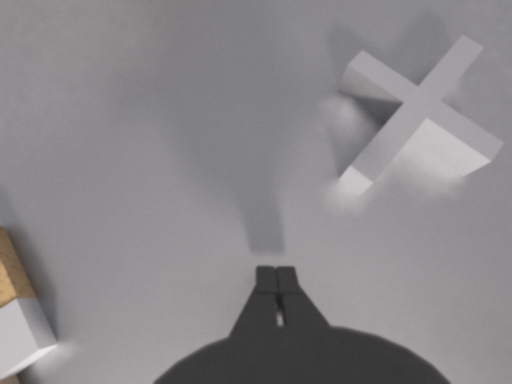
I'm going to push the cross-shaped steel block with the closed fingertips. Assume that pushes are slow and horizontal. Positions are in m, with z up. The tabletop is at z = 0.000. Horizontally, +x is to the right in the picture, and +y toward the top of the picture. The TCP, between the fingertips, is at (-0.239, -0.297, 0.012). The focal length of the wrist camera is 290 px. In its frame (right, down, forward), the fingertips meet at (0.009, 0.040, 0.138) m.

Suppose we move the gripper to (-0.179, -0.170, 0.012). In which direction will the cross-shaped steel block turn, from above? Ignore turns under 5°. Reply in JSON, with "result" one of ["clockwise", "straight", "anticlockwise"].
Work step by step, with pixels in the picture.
The push goes from (275, 276) to (368, 62).
In the picture, it goes mostly up.
The center of mass is at (412, 112).
The push's line passes left of the center of mass.
Pushing up, left of the center of mass, turns it clockwise.
Answer: {"result": "clockwise"}

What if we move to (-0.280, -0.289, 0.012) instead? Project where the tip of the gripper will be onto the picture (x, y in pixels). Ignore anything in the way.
(188, 258)
